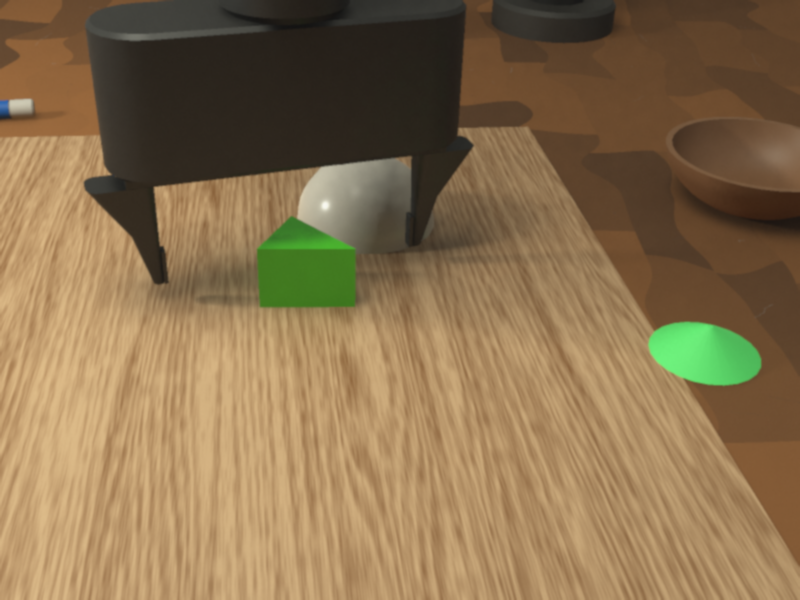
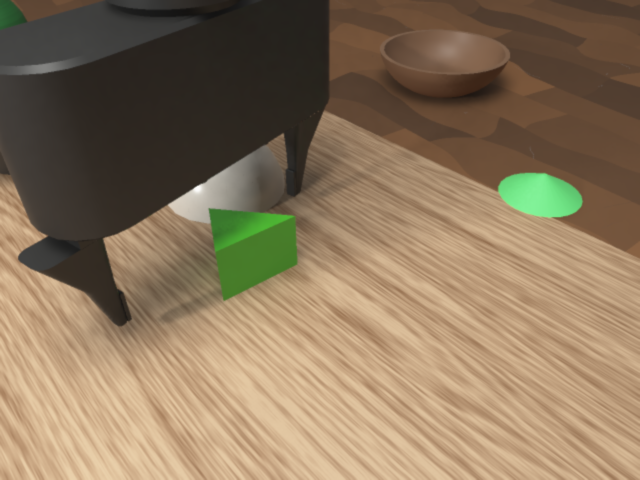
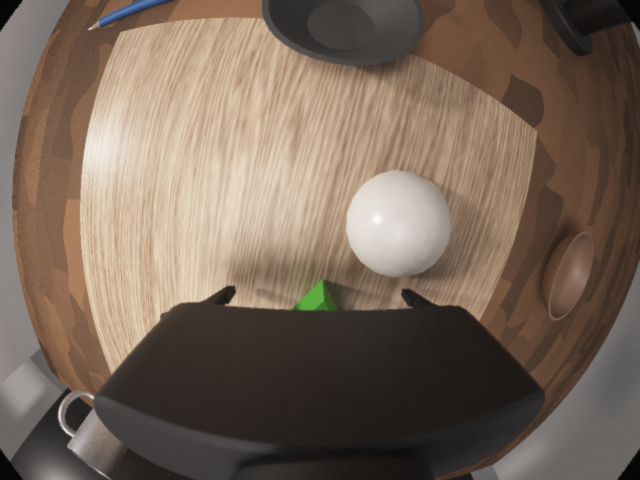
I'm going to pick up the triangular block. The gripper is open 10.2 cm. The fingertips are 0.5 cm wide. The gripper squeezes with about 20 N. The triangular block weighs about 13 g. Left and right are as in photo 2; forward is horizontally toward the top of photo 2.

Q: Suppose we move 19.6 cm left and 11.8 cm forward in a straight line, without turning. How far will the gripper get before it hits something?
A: About 0.9 cm
